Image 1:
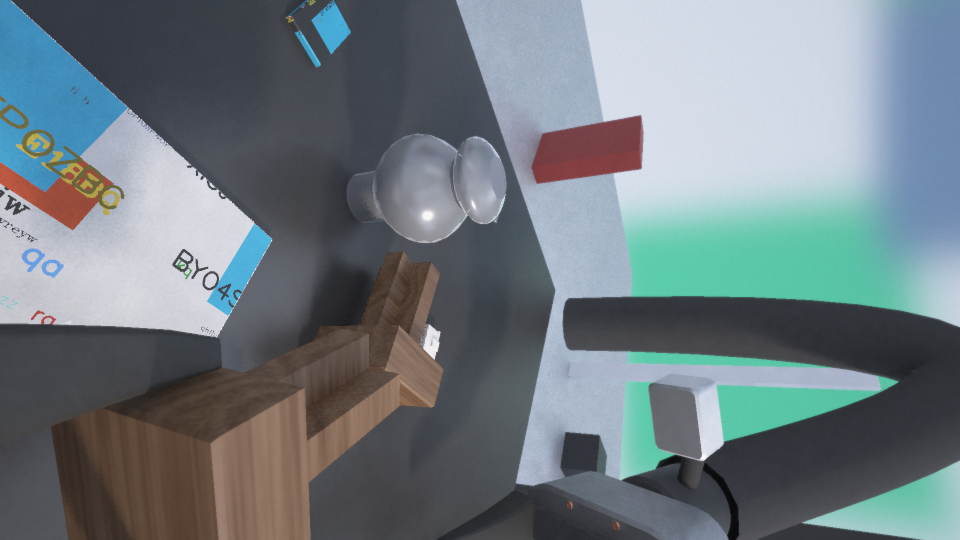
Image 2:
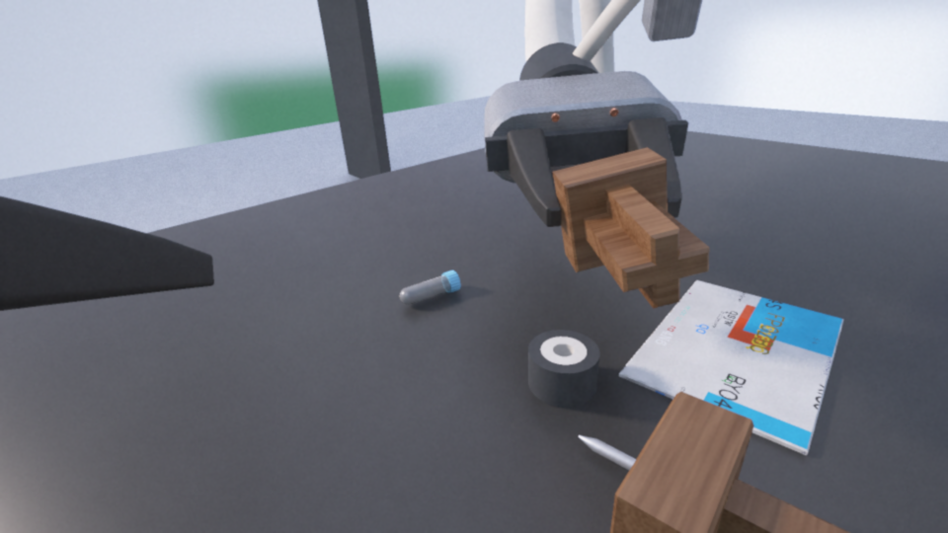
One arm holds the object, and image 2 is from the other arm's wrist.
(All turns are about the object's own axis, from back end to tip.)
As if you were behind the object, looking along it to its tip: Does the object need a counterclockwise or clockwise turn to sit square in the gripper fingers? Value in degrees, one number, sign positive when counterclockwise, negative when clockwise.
8
